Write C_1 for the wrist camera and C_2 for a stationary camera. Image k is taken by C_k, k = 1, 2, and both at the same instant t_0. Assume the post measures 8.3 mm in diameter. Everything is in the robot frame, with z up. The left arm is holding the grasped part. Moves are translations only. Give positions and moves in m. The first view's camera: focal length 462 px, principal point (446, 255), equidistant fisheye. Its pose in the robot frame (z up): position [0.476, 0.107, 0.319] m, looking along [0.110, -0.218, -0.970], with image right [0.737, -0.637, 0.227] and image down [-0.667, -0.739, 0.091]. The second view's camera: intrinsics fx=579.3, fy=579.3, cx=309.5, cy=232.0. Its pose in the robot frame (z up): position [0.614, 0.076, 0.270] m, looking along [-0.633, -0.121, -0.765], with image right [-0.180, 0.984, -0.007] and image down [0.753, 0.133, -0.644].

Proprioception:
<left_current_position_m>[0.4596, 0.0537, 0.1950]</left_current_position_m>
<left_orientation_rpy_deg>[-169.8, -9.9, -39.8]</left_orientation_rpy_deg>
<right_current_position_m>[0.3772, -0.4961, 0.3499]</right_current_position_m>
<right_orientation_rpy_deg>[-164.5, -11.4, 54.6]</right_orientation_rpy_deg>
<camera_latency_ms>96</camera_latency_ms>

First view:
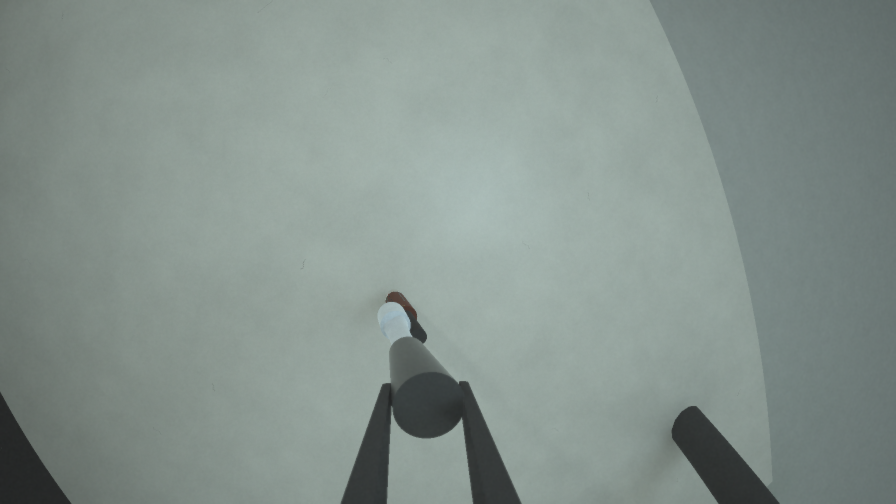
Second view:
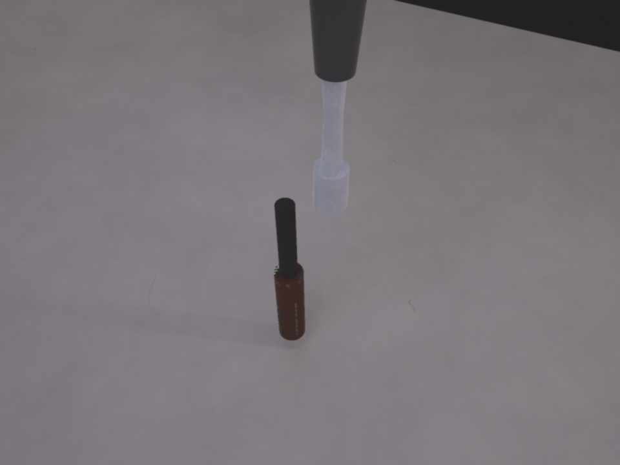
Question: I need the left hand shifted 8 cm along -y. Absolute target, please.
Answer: [0.4596, -0.0263, 0.1950]
